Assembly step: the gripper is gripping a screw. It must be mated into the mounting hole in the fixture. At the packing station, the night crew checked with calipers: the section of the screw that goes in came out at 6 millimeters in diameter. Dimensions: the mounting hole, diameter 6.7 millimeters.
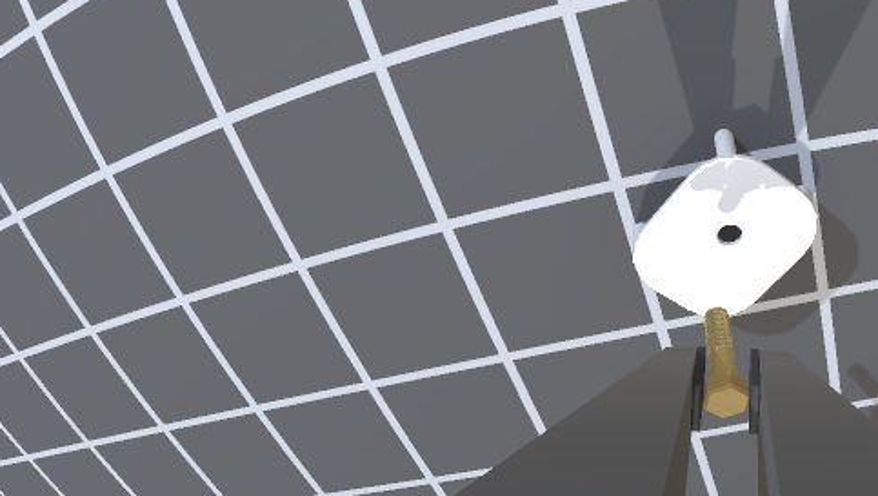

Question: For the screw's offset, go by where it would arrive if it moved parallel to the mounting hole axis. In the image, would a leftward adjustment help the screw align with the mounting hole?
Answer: No
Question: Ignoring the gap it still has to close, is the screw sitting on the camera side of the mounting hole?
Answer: No
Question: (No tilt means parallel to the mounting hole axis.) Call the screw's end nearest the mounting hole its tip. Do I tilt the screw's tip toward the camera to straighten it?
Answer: No.
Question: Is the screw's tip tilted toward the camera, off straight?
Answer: Yes.
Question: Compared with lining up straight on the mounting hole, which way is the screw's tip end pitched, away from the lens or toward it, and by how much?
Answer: Toward the lens, 4°
